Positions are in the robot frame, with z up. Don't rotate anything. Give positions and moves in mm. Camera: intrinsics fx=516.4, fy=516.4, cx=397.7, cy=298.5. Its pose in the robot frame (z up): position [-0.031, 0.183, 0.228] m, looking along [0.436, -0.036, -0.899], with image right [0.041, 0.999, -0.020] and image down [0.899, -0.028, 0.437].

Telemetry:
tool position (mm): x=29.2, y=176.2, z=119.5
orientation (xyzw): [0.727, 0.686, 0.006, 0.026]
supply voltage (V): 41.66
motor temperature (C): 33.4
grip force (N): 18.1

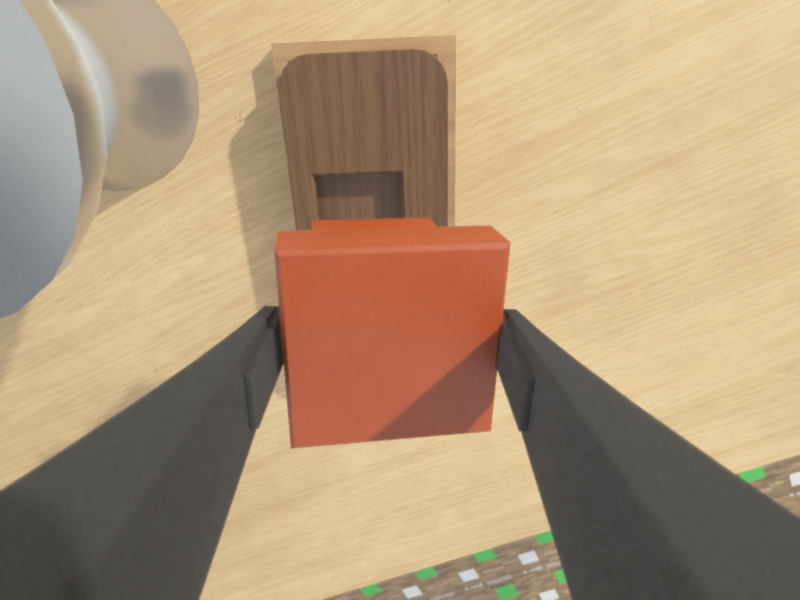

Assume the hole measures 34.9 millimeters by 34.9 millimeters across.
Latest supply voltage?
41.66 V

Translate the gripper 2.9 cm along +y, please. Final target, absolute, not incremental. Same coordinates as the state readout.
x=29.2, y=205.2, z=119.5

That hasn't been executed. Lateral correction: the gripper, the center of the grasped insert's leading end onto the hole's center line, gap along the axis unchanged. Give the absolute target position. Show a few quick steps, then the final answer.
Now at x=29.2, y=176.2, z=119.5
Move by x=0.3, y=-8.9, z=0.0
x: 29.2 + 0.3 = 29.5
y: 176.2 - 8.9 = 167.3
z: 119.5 + 0.0 = 119.5
So: x=29.5, y=167.3, z=119.5
